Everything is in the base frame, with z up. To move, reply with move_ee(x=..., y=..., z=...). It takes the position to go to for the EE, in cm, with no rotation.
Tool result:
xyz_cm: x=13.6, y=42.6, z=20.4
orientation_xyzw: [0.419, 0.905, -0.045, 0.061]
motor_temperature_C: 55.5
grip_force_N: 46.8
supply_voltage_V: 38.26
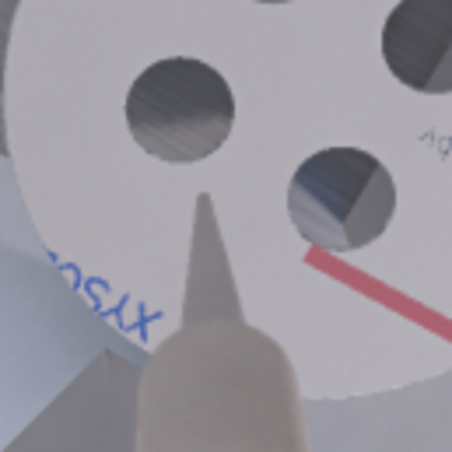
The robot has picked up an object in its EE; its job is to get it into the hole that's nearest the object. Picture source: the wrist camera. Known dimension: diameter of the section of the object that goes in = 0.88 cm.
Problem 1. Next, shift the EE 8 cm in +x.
move_ee(x=21.6, y=42.6, z=20.4)
